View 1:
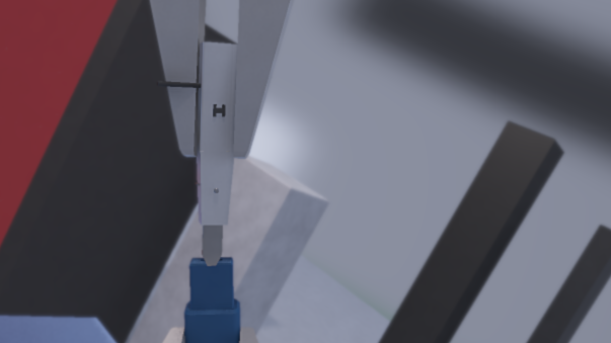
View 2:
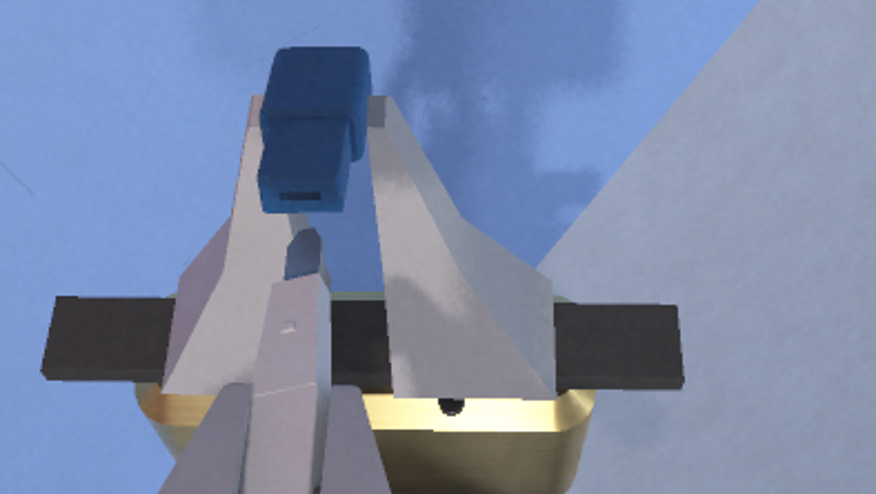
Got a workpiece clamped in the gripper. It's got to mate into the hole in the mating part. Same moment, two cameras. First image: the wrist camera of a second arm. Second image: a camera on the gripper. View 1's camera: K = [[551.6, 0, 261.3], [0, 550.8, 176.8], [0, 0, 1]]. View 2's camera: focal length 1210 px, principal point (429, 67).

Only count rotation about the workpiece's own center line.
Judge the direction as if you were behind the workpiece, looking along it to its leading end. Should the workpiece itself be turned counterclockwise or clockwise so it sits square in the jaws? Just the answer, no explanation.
clockwise
